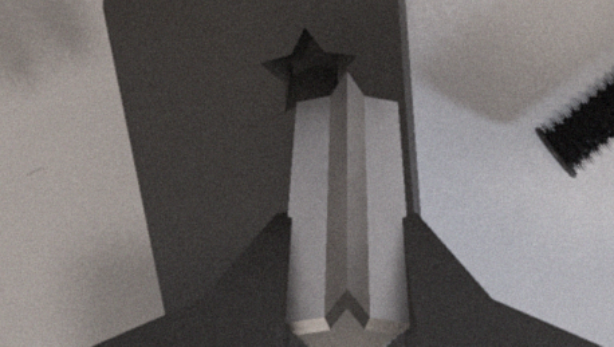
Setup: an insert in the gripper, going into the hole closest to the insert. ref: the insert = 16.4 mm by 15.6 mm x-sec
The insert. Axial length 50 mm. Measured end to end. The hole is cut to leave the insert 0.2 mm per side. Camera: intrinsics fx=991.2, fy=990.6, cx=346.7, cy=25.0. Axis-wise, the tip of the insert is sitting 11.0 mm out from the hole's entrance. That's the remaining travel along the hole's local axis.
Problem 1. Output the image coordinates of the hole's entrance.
(310, 73)
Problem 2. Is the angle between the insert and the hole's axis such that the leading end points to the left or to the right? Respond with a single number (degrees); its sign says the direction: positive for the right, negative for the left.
-1
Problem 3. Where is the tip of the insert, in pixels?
(347, 111)
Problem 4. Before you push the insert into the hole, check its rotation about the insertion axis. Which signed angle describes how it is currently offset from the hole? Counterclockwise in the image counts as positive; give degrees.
-5°
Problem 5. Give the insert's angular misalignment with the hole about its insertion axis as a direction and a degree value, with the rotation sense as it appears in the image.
clockwise 5 deg
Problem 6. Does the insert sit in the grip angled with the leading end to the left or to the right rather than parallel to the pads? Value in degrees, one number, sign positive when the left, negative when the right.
0
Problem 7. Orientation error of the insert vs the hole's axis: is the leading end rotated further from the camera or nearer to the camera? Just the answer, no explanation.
Nearer
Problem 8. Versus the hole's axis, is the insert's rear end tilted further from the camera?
Yes
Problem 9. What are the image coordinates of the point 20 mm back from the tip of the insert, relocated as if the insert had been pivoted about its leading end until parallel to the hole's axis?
(346, 176)
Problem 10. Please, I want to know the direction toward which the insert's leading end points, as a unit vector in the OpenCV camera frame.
[0.00, -0.50, 0.87]
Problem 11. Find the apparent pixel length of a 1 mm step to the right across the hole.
5.7
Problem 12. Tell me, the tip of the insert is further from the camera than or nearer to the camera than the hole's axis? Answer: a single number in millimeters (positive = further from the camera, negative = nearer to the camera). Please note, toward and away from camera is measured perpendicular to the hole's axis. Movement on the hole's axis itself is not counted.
1.3
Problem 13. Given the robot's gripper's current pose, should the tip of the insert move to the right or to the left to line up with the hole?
Left
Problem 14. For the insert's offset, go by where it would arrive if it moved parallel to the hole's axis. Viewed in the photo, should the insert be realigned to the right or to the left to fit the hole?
Left
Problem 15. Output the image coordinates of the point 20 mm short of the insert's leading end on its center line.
(347, 189)
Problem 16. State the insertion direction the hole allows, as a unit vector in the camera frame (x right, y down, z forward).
[0.01, -0.40, 0.92]
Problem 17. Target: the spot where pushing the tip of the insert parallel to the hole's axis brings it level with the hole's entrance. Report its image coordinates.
(347, 82)
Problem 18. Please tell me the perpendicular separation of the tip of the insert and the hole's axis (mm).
6.8
